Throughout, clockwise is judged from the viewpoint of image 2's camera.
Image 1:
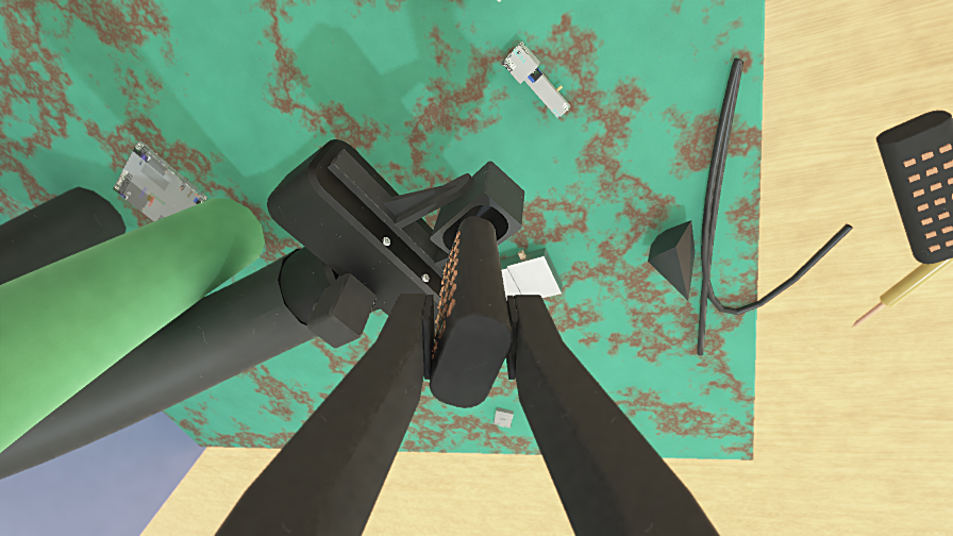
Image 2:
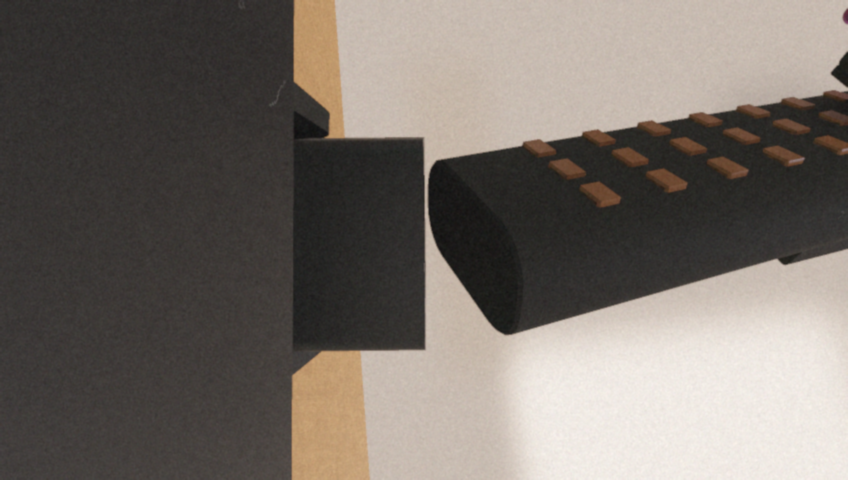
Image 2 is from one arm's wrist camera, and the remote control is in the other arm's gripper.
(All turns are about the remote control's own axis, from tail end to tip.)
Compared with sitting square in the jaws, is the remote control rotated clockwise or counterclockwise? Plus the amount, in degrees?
Counterclockwise, 19.8 degrees
